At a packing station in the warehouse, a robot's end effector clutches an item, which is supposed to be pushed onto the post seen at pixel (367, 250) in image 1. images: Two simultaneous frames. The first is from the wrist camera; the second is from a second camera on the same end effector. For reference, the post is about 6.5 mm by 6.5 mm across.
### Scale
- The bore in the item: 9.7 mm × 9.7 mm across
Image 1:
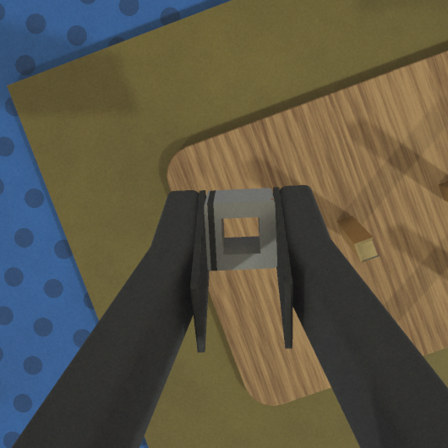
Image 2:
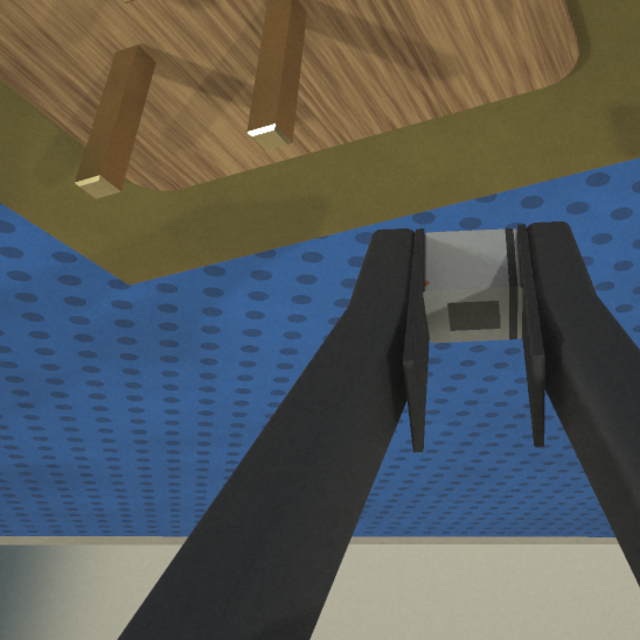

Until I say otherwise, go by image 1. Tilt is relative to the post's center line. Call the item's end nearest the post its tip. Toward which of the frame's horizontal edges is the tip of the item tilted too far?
Toward the top edge

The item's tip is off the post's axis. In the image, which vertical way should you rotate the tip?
Down
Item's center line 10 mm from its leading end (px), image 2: [473, 299]
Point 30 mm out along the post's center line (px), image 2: [252, 270]
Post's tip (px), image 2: [269, 140]
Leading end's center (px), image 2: [472, 257]
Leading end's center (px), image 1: [241, 220]
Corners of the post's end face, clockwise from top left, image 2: [251, 136], [274, 129], [287, 144], [265, 150]
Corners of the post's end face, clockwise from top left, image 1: [357, 245], [372, 240], [377, 255], [362, 260]
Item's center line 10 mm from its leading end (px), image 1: [241, 231]

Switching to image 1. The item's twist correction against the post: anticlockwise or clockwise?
The twist correction is anticlockwise.

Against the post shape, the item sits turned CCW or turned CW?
CW

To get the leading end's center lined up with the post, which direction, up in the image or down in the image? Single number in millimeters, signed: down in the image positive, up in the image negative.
+14

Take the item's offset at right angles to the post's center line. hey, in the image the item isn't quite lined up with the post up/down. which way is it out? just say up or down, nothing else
up
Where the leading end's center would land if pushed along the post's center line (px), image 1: [242, 208]

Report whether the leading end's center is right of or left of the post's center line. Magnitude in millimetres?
Left, 40 mm

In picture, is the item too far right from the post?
No
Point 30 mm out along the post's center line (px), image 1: [390, 277]
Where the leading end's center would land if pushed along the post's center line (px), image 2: [467, 173]

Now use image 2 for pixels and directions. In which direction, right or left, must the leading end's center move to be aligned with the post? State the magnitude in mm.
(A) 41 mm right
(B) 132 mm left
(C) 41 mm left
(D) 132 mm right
C

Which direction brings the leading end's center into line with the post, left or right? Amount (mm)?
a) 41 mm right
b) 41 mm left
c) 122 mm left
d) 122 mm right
b
